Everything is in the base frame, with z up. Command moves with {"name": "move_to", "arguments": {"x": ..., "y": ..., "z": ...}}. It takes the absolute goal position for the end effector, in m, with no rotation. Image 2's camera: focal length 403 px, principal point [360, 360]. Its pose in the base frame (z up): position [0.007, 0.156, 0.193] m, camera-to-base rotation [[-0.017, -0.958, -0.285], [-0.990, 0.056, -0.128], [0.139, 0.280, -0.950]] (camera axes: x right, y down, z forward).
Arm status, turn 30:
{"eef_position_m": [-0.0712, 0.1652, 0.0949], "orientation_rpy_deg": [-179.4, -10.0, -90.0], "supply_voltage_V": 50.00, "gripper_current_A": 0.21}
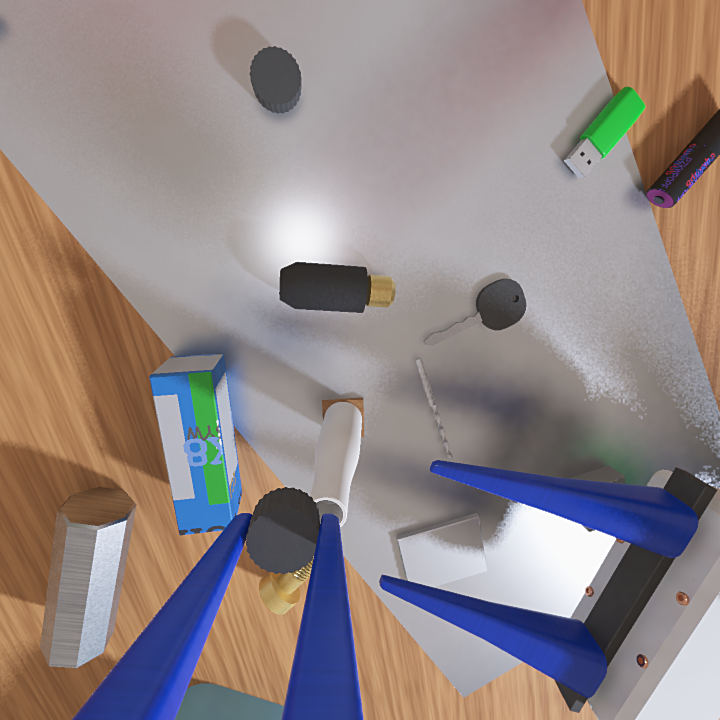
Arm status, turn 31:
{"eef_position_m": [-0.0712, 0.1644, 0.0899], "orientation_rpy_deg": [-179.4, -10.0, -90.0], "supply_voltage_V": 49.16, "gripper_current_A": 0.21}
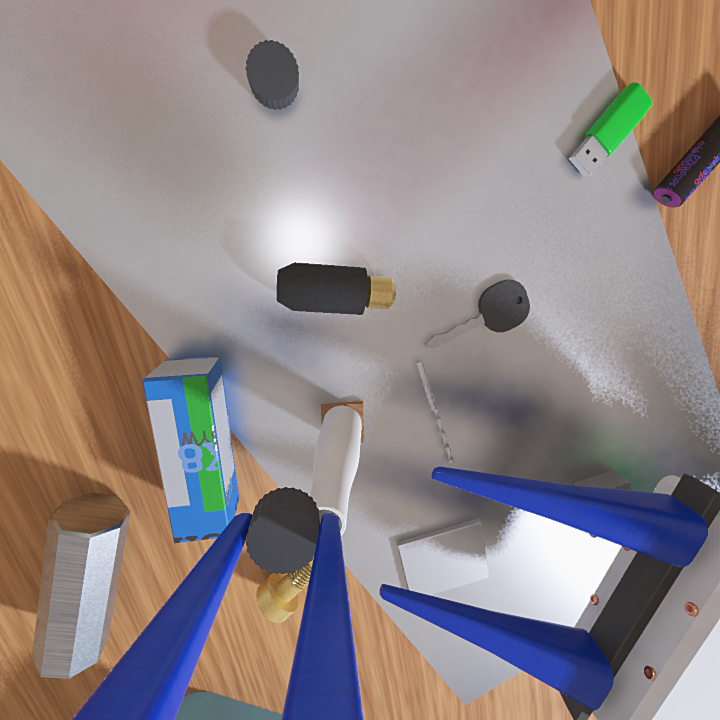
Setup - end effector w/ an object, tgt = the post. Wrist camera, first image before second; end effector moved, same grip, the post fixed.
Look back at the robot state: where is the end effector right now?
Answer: [-0.0712, 0.1644, 0.0899]

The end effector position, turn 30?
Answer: [-0.0712, 0.1652, 0.0949]
